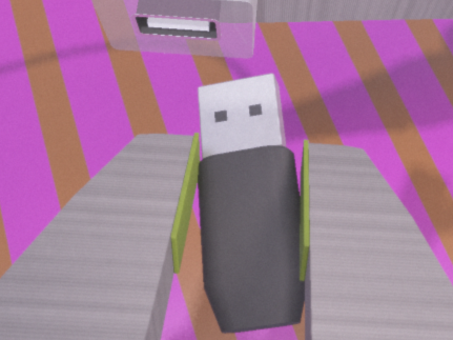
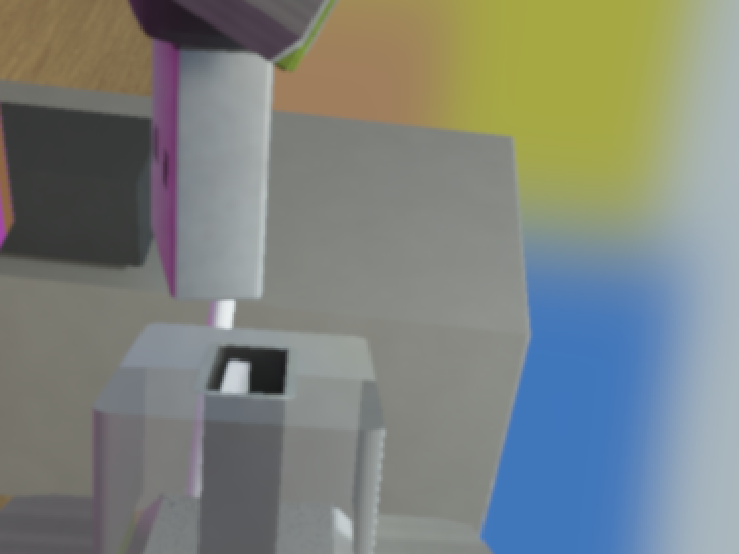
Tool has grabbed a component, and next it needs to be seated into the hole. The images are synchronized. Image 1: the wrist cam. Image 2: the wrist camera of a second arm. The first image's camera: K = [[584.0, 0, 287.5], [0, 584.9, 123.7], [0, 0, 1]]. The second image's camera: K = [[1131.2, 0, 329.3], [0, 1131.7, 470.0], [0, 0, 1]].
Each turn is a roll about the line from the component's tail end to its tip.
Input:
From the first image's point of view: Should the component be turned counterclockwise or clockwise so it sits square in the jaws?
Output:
Clockwise
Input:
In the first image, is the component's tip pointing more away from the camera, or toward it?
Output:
Away
